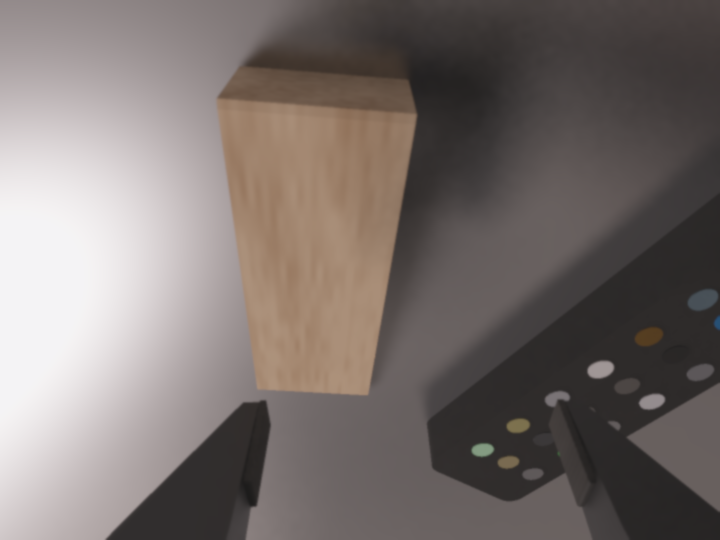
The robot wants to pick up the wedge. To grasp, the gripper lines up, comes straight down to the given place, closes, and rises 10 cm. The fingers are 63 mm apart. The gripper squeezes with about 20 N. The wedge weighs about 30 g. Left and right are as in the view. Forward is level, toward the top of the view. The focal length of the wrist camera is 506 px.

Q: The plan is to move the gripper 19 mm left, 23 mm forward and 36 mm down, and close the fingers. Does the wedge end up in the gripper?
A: Yes.

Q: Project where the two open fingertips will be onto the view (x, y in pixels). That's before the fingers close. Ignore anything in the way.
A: [203, 238] and [453, 237]
